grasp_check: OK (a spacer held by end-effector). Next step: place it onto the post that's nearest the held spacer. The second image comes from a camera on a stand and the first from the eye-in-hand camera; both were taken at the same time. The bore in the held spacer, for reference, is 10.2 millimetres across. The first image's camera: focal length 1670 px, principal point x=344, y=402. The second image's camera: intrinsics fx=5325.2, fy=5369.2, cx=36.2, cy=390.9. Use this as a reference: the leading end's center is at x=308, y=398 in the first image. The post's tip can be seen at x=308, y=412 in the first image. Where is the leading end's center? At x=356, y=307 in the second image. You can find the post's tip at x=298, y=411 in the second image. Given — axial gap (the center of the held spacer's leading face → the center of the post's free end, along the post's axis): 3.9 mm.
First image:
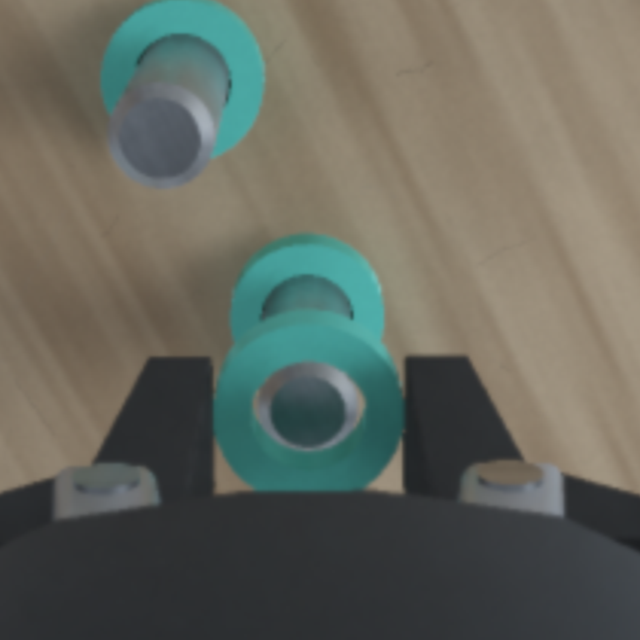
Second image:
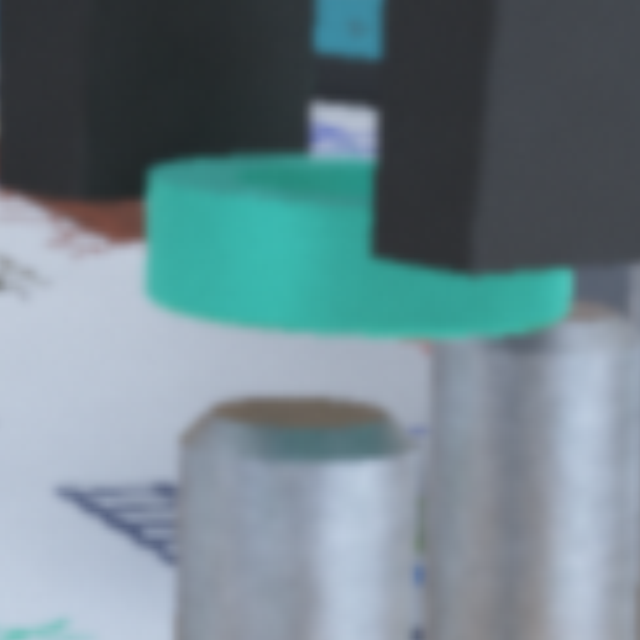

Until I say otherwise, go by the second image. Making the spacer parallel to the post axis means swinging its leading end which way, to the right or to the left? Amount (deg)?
Right, 1°

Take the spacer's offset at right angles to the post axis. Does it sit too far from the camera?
Yes.
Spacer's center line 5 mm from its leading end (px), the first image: x=308, y=416
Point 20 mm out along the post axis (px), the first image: x=308, y=498
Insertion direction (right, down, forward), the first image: [-0.02, -0.35, 0.94]
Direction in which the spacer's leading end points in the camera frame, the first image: [-0.02, -0.33, 0.94]
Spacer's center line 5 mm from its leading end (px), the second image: x=361, y=182
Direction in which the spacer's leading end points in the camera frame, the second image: [-0.04, 0.99, 0.16]
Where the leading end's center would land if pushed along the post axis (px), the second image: x=353, y=404
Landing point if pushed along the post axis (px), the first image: x=308, y=383

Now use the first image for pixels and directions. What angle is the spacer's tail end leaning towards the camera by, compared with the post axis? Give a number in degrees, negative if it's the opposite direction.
1
